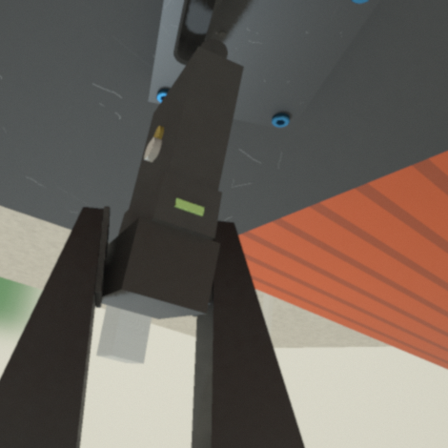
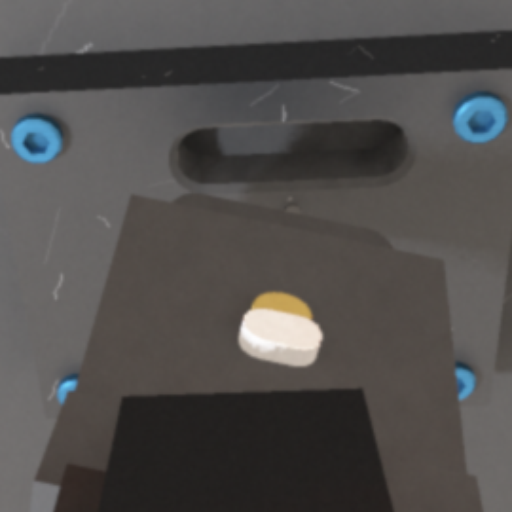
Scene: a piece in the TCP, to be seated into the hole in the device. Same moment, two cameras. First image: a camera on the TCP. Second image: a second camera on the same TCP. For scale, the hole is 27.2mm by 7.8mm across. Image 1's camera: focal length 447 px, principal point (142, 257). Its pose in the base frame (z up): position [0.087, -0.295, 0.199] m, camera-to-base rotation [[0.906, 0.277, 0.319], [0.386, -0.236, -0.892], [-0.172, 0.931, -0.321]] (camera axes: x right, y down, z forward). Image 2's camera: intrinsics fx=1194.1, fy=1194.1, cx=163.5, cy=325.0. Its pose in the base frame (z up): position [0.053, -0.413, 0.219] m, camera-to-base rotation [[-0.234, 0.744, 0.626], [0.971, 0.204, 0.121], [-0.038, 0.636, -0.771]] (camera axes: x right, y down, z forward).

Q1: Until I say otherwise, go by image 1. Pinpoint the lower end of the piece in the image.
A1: (198, 69)

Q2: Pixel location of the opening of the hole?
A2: (195, 28)

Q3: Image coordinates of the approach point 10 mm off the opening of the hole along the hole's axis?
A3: (190, 56)

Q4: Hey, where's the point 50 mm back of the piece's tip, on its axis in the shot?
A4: (158, 240)

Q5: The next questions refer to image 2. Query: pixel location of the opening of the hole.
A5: (291, 156)

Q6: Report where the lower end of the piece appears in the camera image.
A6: (278, 236)

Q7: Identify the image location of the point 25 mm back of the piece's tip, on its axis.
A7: (265, 377)

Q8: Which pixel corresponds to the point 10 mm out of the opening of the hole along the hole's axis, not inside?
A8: (295, 204)

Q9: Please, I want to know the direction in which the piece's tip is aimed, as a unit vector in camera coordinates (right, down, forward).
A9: [0.13, -0.60, 0.79]

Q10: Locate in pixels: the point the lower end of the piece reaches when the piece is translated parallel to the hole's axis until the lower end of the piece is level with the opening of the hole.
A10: (274, 178)

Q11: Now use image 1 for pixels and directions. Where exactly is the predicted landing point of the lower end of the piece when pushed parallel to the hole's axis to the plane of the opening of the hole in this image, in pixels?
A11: (204, 36)

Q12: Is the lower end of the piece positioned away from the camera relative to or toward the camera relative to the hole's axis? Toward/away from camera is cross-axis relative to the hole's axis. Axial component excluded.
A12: away

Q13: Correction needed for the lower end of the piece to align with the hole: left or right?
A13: left

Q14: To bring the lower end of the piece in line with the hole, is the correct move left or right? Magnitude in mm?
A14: left, 2.7 mm

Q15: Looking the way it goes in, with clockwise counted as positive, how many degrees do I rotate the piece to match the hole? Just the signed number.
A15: -14

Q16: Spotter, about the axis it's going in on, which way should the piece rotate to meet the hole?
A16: Counterclockwise

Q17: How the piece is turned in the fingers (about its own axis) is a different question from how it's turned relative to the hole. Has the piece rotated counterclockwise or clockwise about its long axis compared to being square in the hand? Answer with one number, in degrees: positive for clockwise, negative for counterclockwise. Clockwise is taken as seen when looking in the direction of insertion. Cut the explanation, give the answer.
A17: 13

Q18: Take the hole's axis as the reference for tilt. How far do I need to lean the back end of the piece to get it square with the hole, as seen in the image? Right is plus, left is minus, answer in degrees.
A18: 3°

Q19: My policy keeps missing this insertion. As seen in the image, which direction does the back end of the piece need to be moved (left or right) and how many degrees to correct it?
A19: Right, 3 degrees

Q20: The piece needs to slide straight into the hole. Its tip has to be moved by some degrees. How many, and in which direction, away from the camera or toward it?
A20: 5 degrees, away from the camera.

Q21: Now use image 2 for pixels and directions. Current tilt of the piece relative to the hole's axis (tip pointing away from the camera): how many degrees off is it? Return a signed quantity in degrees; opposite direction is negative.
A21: 3

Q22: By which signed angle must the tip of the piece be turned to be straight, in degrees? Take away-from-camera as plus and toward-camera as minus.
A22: -3°

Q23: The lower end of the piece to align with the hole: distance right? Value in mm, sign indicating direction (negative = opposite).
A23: 2.2
